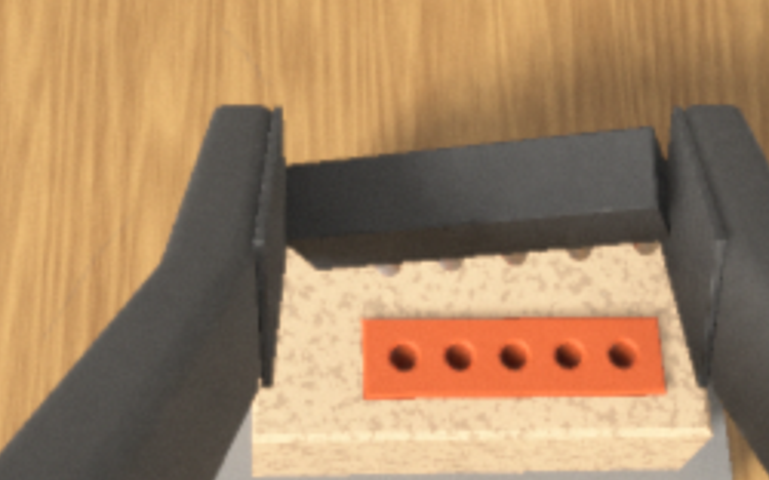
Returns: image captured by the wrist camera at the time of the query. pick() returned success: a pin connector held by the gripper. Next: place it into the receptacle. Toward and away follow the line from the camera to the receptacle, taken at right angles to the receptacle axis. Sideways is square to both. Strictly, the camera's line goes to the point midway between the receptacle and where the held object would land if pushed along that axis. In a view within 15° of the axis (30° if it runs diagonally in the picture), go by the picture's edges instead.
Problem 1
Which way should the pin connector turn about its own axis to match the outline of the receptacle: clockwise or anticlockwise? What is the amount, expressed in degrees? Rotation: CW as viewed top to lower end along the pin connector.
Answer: anticlockwise, 2.7 deg

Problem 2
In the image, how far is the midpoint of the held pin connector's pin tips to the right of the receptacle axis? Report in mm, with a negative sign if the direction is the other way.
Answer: -5.4

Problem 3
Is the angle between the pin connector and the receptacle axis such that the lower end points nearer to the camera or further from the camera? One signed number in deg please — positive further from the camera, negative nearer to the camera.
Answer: 13.8

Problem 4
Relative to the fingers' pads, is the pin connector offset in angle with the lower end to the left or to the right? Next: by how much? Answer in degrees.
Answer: right, 16.4 deg

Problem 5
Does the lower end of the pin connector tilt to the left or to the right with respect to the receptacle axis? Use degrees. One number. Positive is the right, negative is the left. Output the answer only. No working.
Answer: 17.1
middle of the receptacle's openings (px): (514, 355)
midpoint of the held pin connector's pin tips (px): (515, 254)
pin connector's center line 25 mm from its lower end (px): (466, 189)
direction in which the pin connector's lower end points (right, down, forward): [0.28, 0.31, 0.91]
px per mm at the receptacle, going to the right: 7.0
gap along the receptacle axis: 36.9 mm
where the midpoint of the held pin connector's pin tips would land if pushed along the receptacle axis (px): (475, 349)
